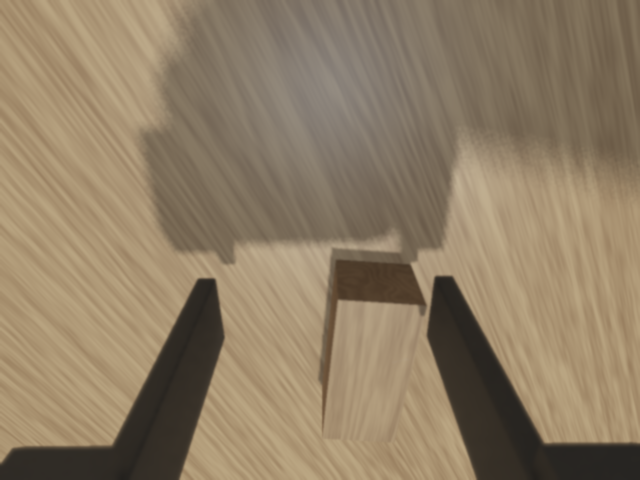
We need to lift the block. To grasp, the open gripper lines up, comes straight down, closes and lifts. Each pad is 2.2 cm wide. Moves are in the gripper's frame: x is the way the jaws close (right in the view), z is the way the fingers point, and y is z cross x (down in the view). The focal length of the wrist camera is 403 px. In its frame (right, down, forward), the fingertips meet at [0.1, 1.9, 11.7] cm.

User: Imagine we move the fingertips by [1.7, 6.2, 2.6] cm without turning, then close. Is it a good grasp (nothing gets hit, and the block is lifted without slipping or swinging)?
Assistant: Yes

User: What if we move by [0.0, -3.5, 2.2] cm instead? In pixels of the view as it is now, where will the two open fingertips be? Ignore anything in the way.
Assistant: [223, 168] and [424, 165]

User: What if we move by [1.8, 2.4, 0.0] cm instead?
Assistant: [287, 367] and [478, 366]

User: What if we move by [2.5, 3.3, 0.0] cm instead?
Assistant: [312, 388] and [496, 387]

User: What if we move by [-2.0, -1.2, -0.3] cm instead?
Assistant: [140, 277] and [361, 275]

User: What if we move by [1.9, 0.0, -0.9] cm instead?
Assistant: [284, 325] and [507, 323]
